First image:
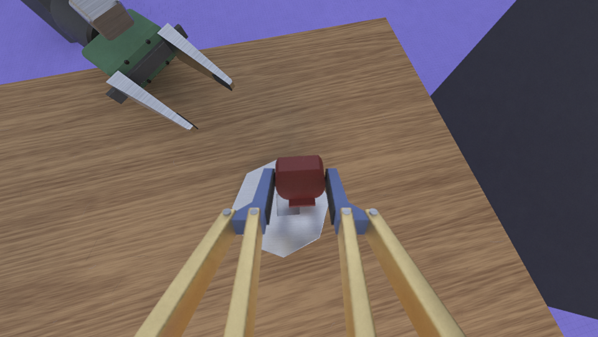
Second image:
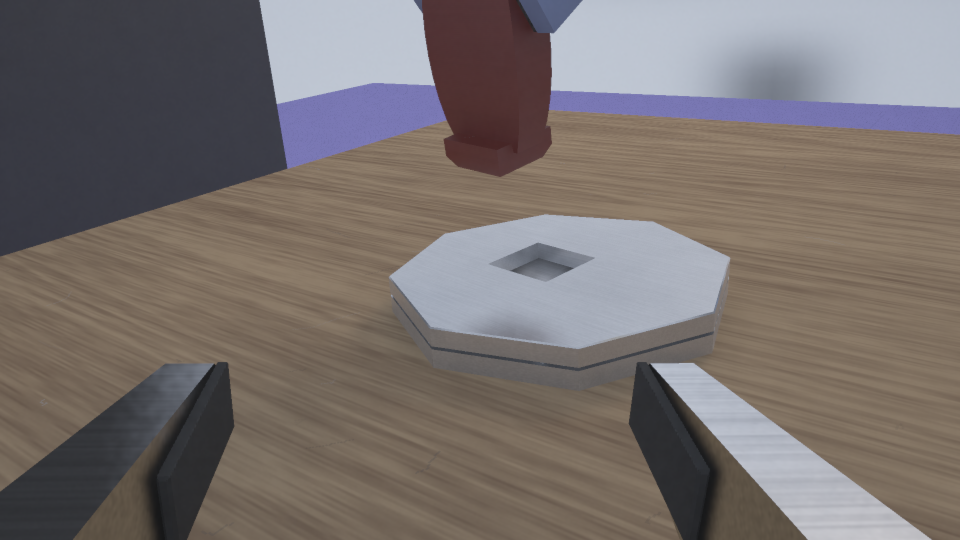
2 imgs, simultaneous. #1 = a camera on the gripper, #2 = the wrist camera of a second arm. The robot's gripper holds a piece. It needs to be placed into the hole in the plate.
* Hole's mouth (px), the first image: [287, 203]
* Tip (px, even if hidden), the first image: [301, 195]
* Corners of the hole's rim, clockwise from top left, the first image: [276, 193], [298, 191], [300, 214], [277, 216]
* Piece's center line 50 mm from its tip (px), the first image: [299, 174]
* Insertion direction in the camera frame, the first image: [0.00, 0.34, 0.94]
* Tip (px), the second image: [500, 161]
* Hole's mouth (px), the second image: [541, 260]
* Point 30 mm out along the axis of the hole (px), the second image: [538, 170]
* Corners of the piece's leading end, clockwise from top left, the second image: [457, 166], [499, 147], [542, 156], [500, 177]
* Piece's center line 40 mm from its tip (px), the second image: [485, 33]
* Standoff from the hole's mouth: 31.2 mm
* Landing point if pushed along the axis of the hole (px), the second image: [505, 252]
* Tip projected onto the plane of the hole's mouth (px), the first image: [301, 201]

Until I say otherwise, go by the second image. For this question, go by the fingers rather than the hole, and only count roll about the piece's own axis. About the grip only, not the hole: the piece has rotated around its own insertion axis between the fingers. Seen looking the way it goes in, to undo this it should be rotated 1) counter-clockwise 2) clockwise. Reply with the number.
2

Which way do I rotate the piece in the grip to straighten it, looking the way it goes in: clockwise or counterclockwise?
clockwise

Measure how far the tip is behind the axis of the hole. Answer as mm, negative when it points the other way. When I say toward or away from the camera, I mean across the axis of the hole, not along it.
9.3

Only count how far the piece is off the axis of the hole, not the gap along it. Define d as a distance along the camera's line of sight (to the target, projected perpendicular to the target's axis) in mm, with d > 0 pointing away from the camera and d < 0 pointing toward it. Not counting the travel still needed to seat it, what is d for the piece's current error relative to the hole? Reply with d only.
9.3

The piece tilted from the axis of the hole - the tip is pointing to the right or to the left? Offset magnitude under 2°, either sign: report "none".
Right

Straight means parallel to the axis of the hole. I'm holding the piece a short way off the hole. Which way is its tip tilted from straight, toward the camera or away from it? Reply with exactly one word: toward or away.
away

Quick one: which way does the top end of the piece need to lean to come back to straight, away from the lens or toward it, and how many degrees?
Away from the lens, 6°

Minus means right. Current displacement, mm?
12.0 mm

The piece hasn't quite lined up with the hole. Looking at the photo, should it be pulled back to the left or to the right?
It should be pulled back to the right.
